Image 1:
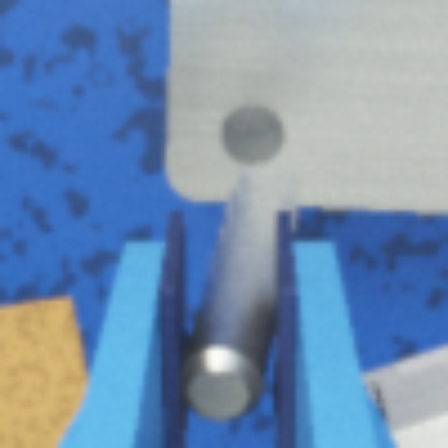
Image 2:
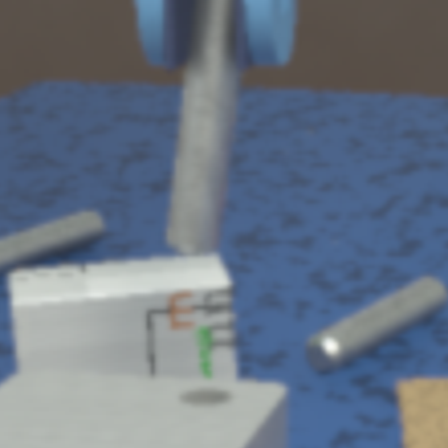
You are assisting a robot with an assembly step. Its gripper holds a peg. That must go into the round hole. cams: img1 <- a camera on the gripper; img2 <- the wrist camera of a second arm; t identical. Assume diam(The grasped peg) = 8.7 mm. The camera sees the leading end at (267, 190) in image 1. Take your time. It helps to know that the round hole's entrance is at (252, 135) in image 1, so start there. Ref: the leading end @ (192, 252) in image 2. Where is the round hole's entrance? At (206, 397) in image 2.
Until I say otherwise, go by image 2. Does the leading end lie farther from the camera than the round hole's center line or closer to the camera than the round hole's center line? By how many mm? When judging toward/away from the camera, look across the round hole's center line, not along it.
0.1 mm farther
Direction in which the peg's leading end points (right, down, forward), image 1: [0.10, -0.50, 0.86]
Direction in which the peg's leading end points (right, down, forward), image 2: [-0.12, 0.95, 0.28]
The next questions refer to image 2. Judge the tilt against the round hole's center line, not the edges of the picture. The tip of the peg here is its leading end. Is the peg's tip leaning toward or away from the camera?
It's leaning toward the camera.
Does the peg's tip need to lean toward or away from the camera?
It needs to lean away from the camera.
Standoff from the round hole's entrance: 24.3 mm
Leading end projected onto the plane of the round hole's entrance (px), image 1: (264, 133)
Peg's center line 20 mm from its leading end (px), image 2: (207, 129)
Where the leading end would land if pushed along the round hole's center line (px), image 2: (195, 397)
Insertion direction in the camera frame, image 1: [-0.02, -0.41, 0.91]
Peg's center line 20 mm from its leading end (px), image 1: (249, 265)
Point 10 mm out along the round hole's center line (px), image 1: (253, 157)
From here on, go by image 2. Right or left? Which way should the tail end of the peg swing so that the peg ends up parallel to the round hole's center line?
Left
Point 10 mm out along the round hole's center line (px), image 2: (205, 338)
